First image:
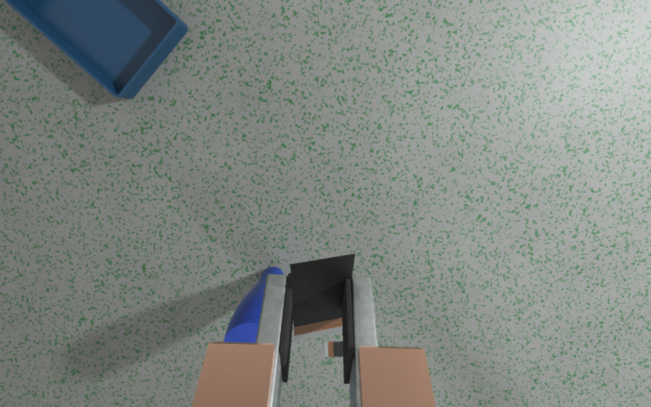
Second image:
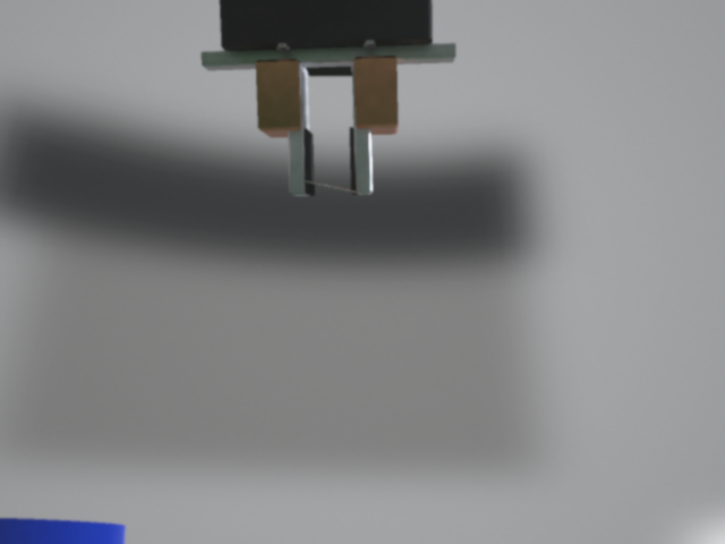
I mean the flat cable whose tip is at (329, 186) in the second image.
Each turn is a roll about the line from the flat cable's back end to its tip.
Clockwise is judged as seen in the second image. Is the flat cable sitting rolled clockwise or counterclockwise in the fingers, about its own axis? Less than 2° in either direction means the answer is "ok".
Clockwise

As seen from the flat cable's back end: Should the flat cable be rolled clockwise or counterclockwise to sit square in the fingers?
Clockwise

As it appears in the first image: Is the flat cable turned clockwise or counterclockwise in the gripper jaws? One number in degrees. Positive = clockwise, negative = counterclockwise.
-14

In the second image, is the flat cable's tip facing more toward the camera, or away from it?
Toward
